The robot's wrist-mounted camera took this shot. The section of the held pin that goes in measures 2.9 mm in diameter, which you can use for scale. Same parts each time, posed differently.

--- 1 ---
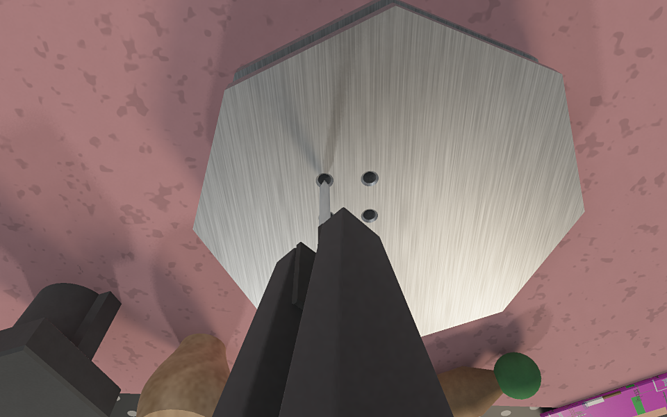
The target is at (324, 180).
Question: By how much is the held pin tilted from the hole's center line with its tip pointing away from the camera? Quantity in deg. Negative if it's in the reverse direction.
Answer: 0

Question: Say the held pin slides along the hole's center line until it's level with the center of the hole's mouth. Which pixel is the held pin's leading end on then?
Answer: (324, 180)

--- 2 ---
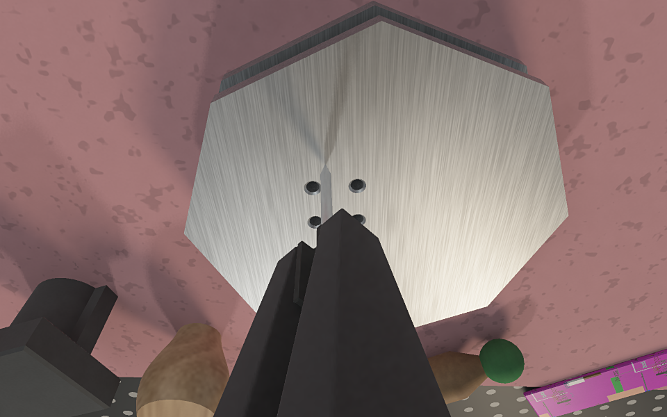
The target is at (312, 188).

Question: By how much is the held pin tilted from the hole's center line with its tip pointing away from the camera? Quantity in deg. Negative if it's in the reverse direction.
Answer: -5

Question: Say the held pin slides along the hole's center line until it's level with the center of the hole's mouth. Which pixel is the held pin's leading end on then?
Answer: (325, 164)

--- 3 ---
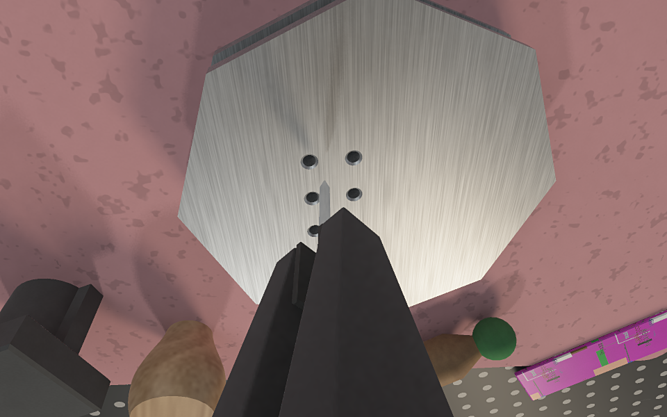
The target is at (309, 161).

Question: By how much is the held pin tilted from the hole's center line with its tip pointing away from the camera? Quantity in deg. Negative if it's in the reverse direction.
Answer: 3

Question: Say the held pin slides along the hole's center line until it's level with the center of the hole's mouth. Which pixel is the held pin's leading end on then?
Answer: (323, 172)

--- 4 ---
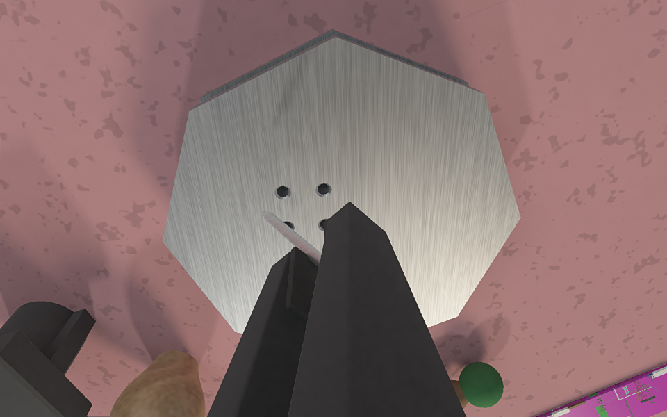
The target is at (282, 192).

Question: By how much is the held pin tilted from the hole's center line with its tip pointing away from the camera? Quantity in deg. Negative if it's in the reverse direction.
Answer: 12

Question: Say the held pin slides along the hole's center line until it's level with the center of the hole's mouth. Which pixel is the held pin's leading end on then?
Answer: (267, 190)

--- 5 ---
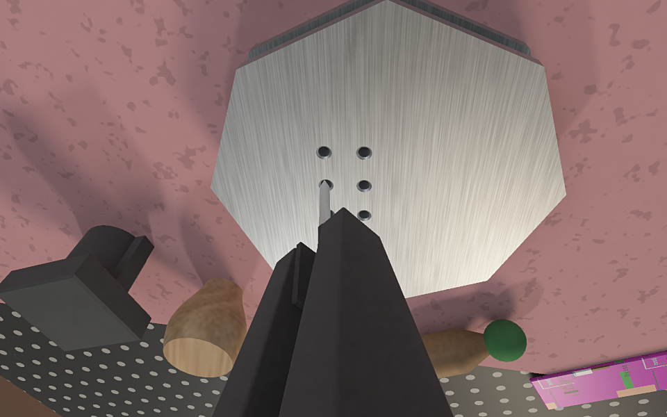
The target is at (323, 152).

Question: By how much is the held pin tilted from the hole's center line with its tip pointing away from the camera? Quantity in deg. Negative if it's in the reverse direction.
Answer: 7

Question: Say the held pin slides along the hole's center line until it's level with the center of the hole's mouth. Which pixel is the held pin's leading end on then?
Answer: (330, 148)

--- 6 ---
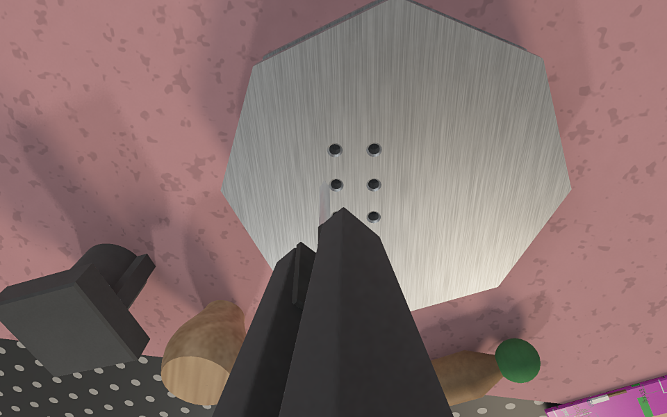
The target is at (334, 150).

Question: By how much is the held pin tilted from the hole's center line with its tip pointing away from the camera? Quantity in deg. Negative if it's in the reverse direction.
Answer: -2

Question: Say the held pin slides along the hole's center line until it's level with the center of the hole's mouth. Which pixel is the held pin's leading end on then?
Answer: (330, 151)
